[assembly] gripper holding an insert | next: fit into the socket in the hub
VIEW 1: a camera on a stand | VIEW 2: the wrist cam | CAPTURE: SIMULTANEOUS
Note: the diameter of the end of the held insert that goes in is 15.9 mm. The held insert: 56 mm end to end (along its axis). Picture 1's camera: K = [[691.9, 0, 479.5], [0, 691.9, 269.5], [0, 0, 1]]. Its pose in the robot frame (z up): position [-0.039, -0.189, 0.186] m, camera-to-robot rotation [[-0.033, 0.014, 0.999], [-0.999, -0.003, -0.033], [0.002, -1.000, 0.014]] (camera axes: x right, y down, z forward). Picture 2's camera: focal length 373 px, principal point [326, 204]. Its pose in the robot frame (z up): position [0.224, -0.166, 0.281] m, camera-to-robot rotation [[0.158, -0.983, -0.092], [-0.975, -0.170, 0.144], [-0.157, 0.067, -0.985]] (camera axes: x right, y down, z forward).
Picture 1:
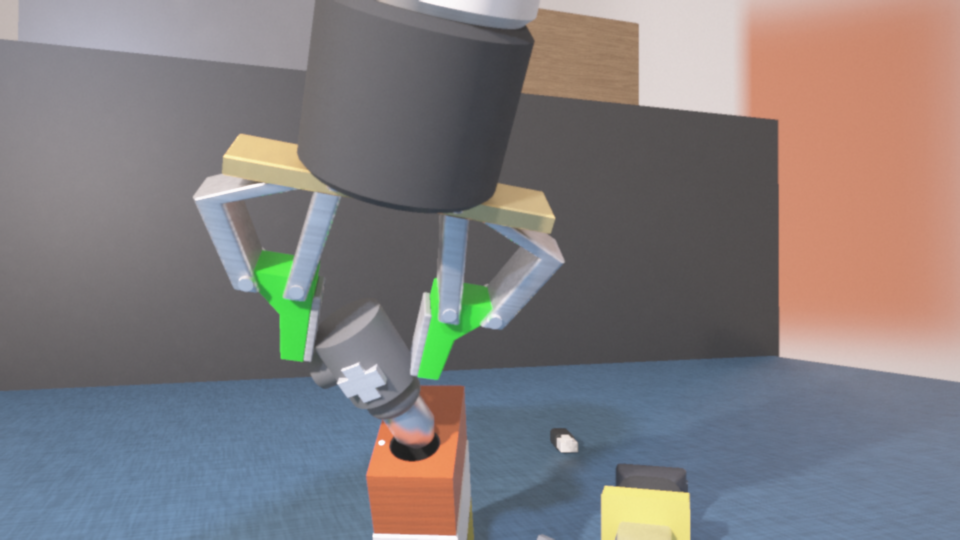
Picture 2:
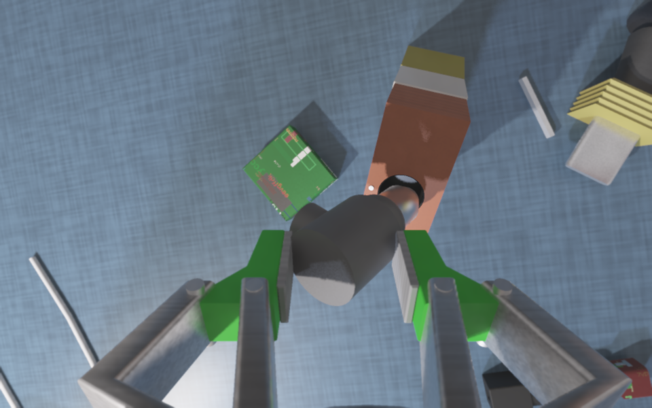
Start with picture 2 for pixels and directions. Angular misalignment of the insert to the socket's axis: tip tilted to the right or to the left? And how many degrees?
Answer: 24 degrees right

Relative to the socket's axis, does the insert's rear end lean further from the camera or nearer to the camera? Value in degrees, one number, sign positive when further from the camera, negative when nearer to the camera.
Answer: -1
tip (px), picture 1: [422, 438]
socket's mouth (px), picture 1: [414, 443]
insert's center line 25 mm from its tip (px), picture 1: [389, 389]
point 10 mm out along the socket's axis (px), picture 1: [412, 422]
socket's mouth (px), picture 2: [400, 195]
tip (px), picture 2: [407, 198]
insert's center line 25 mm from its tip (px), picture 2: [374, 224]
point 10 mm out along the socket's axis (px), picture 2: [398, 208]
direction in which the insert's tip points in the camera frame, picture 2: [0.62, -0.39, 0.68]
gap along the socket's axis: 2.2 mm
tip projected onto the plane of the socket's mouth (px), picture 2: [407, 195]
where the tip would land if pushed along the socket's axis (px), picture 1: [422, 442]

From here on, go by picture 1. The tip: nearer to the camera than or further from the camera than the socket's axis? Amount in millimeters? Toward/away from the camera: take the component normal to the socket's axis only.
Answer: 0.1 mm further
